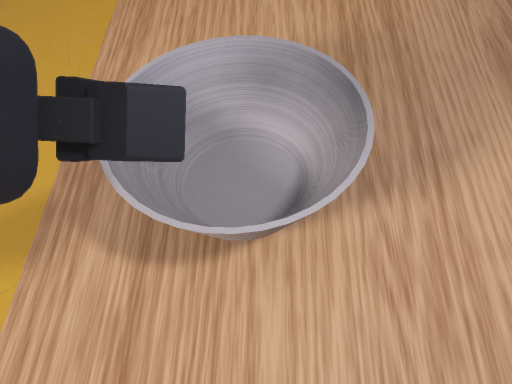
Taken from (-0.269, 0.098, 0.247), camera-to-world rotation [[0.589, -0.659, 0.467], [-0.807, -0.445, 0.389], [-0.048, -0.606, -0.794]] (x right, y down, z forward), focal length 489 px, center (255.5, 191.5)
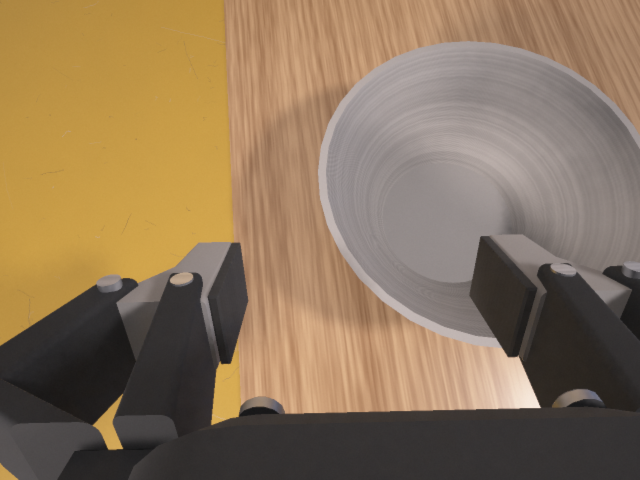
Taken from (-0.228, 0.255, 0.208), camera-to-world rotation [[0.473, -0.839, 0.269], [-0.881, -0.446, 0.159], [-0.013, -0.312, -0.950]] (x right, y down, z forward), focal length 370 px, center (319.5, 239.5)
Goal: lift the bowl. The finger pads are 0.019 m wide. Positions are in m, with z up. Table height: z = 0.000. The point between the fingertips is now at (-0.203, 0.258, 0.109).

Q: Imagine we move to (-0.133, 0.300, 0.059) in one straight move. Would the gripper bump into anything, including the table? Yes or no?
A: No

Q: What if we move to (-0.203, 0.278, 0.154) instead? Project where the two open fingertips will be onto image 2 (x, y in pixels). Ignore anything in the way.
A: (88, 156) and (462, 146)

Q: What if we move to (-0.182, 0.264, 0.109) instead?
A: (265, 200) and (480, 195)

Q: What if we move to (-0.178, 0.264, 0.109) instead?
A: (270, 190) and (483, 184)

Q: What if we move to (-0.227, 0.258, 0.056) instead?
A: (239, 357) and (399, 353)

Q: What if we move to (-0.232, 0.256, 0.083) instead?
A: (219, 372) and (415, 367)

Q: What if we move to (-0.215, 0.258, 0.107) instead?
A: (223, 312) and (454, 306)

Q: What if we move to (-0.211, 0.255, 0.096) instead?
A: (245, 310) and (455, 305)

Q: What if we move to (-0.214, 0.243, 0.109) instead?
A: (268, 333) and (510, 327)
